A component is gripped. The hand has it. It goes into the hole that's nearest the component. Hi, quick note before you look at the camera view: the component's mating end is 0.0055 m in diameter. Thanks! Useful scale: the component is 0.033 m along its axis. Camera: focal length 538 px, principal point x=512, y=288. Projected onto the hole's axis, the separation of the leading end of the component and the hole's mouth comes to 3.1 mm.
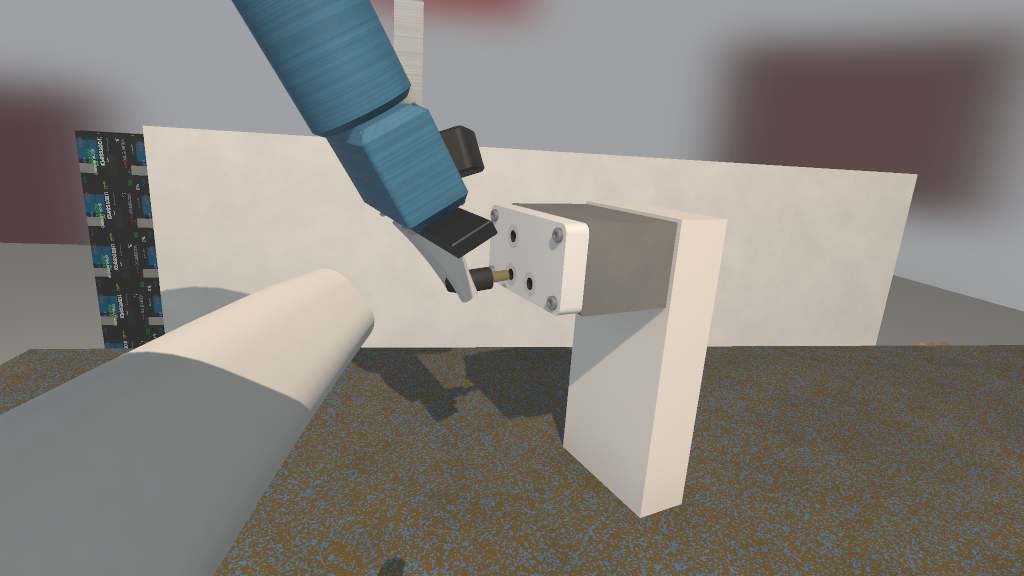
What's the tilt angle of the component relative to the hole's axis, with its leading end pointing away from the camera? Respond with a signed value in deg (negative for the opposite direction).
-1
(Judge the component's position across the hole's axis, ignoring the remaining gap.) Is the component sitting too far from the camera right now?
No
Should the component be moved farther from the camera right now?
Yes
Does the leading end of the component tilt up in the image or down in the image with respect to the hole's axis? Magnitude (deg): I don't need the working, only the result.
5 degrees up
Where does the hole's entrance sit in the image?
x=510, y=274
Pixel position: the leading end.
x=507, y=274
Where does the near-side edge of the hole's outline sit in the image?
x=513, y=274
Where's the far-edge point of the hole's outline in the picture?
x=508, y=274
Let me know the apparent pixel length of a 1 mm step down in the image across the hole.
1.9
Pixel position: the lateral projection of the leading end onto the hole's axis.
x=505, y=274
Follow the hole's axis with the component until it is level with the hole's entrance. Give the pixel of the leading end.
x=513, y=274
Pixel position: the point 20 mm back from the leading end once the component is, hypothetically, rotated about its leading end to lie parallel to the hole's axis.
x=472, y=276
